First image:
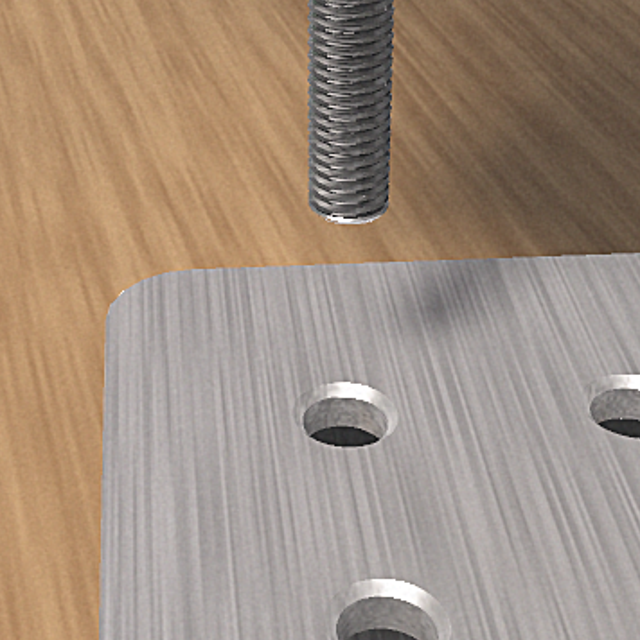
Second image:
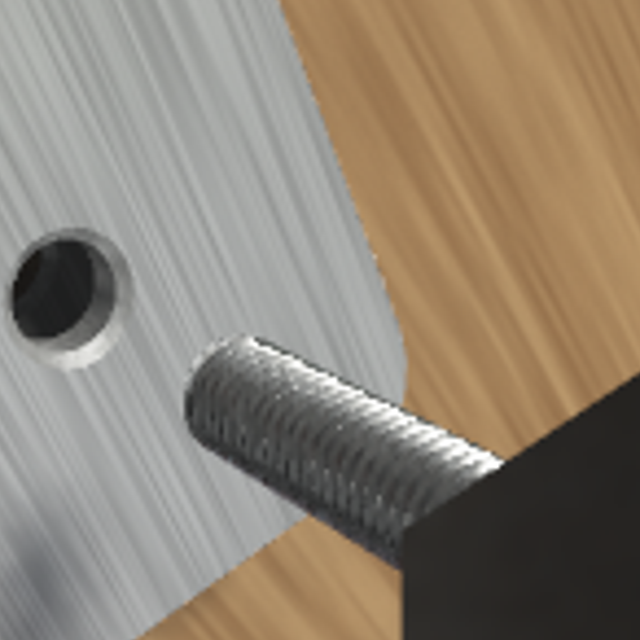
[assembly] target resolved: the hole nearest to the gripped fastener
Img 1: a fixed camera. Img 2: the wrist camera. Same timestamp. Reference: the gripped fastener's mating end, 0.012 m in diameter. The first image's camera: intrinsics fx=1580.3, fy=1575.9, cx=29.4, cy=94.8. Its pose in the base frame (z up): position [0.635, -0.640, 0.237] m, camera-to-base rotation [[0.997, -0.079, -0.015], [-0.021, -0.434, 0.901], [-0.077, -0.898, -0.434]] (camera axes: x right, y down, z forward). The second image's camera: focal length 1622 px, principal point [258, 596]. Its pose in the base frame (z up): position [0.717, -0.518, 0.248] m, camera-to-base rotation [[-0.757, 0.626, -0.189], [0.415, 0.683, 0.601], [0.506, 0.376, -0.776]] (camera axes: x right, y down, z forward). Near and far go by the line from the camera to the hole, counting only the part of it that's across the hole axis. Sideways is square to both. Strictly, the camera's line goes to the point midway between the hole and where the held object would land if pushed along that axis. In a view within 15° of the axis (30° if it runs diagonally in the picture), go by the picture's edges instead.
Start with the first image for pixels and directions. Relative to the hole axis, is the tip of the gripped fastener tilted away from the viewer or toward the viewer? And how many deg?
0°
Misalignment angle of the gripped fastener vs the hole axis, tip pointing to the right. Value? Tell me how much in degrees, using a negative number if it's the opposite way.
0
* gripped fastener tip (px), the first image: [348, 205]
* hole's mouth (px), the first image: [345, 414]
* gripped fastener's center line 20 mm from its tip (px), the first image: [349, 83]
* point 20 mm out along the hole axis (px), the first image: [346, 307]
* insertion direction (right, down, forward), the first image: [0.08, 0.90, 0.43]
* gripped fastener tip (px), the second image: [233, 393]
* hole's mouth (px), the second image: [70, 299]
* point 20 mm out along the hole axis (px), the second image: [149, 344]
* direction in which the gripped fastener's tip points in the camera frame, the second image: [-0.50, -0.37, 0.78]
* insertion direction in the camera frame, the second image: [-0.51, -0.38, 0.78]
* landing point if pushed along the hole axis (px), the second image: [69, 300]
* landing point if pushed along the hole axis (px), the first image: [345, 413]
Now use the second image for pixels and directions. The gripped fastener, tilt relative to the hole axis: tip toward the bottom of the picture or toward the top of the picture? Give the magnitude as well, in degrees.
0°
